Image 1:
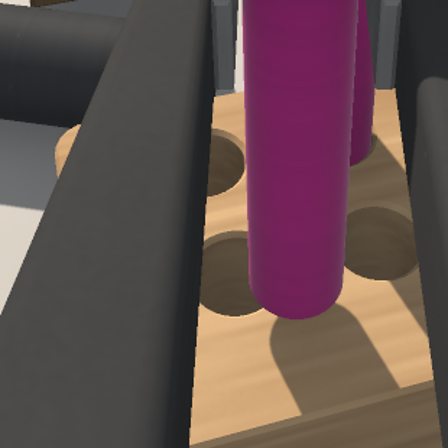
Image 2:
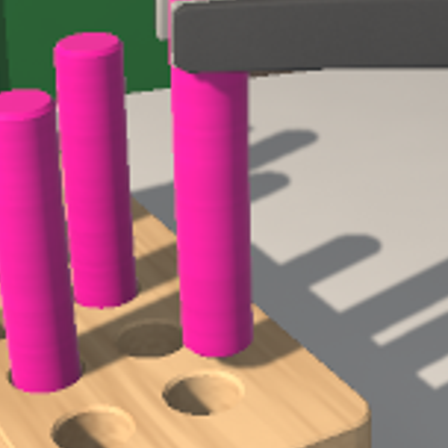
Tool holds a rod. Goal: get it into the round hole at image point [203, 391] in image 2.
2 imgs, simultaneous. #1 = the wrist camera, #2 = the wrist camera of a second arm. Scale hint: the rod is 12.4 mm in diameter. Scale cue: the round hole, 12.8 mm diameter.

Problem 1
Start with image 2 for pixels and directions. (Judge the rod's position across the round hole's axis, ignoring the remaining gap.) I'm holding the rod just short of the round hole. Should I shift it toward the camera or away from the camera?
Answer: I should shift it toward the camera.
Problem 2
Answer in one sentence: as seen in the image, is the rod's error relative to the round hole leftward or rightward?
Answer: Its error is rightward.
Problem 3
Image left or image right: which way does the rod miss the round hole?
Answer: Image right
